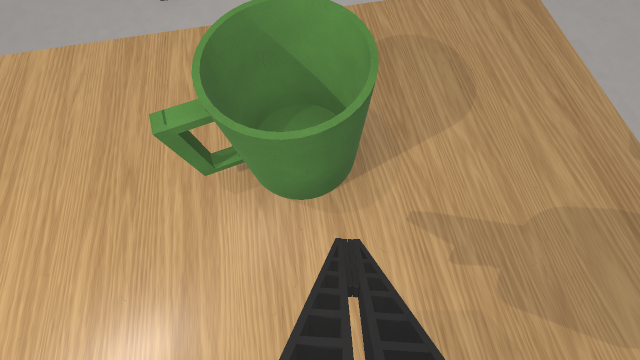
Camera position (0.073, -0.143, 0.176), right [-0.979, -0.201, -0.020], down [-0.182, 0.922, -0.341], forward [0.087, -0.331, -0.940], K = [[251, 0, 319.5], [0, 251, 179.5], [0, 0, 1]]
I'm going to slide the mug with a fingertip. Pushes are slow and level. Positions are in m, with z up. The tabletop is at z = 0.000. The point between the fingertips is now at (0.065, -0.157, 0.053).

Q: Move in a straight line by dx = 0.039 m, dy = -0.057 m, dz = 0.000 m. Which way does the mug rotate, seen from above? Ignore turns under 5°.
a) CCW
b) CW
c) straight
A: c

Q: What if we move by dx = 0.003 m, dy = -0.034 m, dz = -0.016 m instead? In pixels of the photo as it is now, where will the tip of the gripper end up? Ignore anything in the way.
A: (349, 187)

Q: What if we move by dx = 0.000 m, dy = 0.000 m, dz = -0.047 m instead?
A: (341, 250)

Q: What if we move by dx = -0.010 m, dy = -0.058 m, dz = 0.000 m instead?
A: (383, 141)

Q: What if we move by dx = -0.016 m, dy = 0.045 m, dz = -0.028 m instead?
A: (359, 342)
